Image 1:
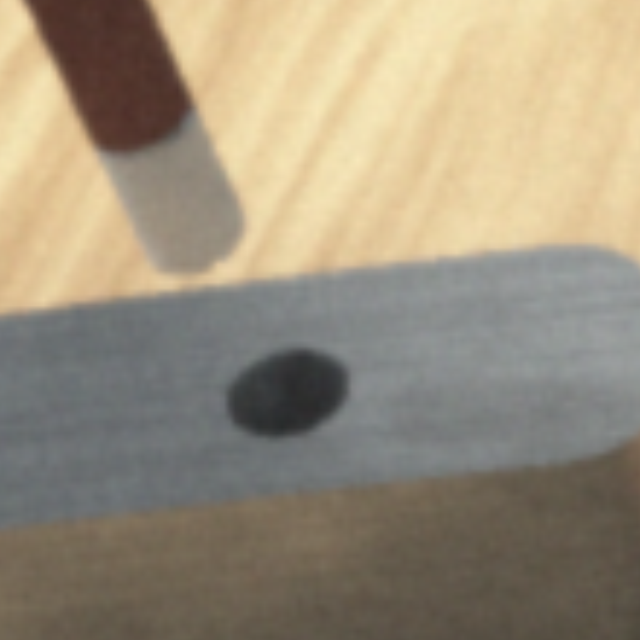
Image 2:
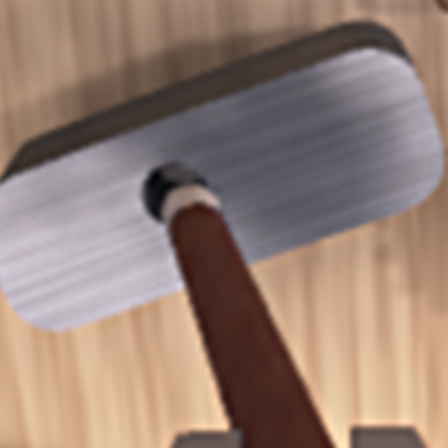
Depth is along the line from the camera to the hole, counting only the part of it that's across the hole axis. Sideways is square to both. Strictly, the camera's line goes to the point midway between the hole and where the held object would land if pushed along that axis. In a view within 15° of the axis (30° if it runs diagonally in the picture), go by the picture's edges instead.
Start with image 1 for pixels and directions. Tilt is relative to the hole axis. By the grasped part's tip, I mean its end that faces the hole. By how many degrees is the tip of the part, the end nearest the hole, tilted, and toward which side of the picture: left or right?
8.1° to the right

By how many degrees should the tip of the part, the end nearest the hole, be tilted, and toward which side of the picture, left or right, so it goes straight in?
8.1° to the left

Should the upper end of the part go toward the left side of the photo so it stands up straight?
No

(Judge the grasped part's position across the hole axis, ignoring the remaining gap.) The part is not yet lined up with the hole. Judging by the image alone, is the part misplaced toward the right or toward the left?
Toward the left

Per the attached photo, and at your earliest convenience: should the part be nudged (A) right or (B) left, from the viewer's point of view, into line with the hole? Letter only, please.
A
